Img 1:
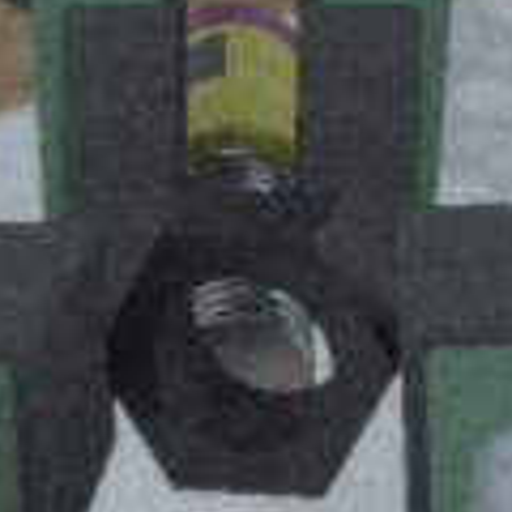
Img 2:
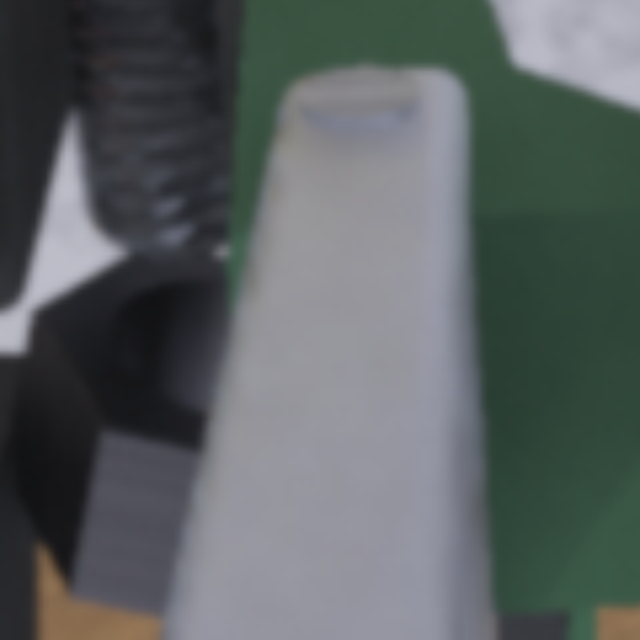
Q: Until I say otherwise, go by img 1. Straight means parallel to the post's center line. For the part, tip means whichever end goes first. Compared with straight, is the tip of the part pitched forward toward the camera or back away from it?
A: The tip is pitched back away from the camera.
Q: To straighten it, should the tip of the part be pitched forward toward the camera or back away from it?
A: The tip should be pitched forward toward the camera.
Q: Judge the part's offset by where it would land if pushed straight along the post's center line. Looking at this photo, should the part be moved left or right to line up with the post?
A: It should be moved left.
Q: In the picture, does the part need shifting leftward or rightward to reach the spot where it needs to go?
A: It needs shifting leftward.
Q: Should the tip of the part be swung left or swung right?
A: It should be swung left.
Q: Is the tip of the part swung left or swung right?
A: It's swung right.
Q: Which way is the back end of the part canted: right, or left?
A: It's canted left.
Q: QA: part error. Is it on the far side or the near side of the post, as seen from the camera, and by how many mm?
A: Near side, 8.6 mm
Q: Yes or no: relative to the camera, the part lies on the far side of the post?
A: No
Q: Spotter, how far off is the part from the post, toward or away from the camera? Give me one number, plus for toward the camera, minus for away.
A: +8.6 mm
